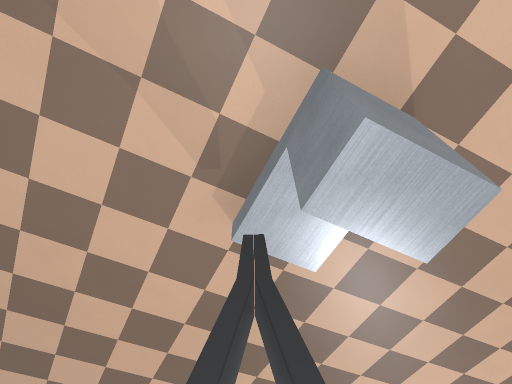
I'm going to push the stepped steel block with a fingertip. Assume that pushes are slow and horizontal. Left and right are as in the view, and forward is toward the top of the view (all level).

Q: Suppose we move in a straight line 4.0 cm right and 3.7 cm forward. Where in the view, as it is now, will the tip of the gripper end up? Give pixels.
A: [362, 177]

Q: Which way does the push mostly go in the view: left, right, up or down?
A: right

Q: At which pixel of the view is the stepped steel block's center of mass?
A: [344, 174]

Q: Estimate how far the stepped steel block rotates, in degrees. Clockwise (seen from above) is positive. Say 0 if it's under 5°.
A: 0
